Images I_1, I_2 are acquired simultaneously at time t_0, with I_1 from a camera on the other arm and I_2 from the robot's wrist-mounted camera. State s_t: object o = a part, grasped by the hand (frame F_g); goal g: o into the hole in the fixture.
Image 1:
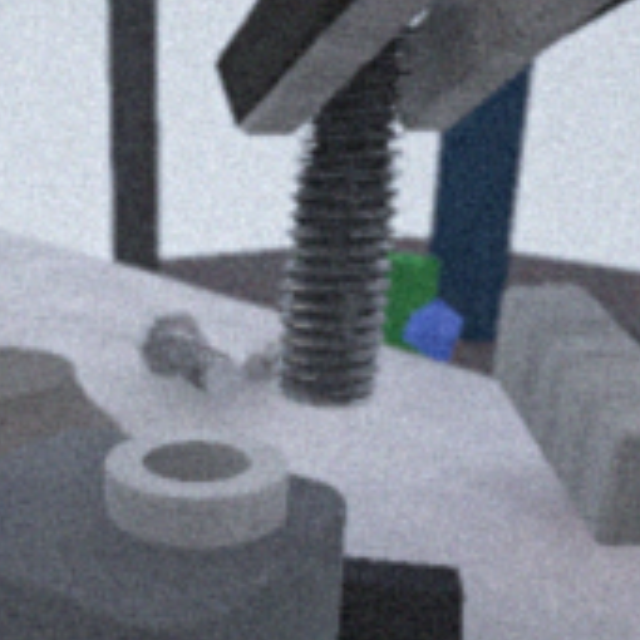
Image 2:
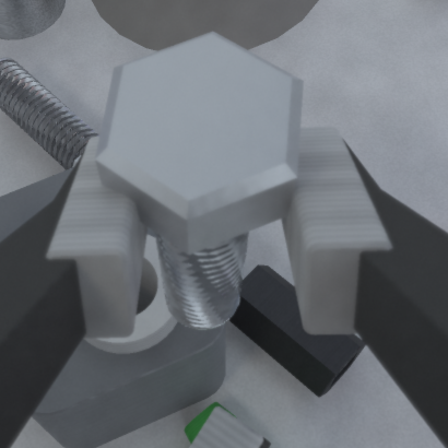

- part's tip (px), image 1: (323, 392)
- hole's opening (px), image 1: (196, 460)
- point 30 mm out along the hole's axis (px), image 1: (198, 263)
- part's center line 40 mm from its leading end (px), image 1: (353, 116)
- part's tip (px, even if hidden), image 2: (202, 295)
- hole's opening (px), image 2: (121, 284)
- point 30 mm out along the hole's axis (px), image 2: (101, 222)
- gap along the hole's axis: 9.5 mm
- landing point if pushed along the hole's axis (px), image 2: (203, 311)
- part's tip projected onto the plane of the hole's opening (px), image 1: (319, 450)

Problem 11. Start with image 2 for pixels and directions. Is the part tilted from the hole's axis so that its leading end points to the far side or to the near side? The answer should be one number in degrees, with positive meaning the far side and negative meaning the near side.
2.5

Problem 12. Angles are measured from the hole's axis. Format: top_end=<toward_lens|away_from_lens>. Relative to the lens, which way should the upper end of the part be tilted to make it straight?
top_end=away_from_lens

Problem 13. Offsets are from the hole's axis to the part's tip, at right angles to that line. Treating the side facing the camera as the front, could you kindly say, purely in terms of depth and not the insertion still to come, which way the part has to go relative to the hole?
Toward the back

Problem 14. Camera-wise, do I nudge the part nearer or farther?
farther

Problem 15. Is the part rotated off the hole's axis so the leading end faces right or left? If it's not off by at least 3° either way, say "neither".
neither

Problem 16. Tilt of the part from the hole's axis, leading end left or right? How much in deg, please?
left, 1.0°

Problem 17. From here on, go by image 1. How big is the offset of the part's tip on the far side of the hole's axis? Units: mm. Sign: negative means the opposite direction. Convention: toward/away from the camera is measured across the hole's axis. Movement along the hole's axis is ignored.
6.1

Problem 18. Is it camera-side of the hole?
No.
